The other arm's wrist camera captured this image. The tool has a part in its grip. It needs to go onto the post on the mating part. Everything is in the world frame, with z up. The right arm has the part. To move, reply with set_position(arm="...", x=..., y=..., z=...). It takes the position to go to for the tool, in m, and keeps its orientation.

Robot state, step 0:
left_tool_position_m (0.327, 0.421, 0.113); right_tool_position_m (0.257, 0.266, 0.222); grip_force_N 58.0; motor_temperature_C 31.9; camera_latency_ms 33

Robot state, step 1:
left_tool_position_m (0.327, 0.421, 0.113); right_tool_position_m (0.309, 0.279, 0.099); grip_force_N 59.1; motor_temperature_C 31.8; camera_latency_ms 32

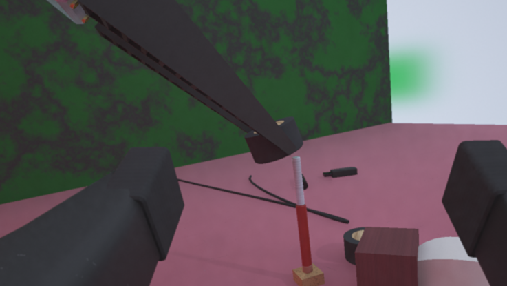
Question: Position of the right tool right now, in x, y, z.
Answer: (0.309, 0.279, 0.099)

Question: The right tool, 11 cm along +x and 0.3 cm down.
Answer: set_position(arm="right", x=0.419, y=0.279, z=0.096)
